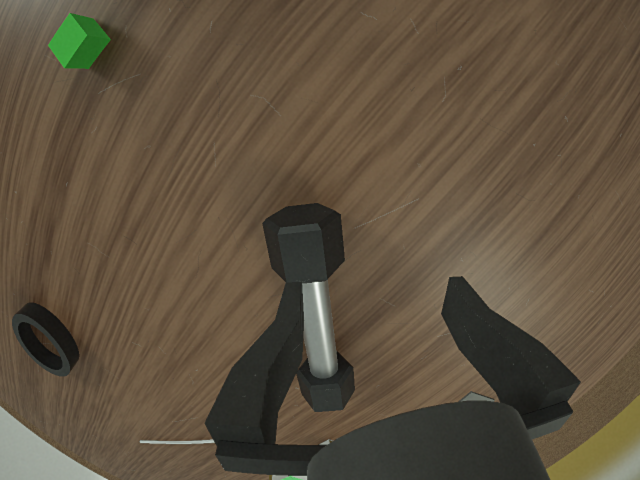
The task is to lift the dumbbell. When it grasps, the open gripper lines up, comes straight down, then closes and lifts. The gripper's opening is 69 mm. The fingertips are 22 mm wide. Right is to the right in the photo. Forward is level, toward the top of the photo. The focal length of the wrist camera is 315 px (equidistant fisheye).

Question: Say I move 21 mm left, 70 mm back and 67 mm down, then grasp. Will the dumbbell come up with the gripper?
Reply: Yes
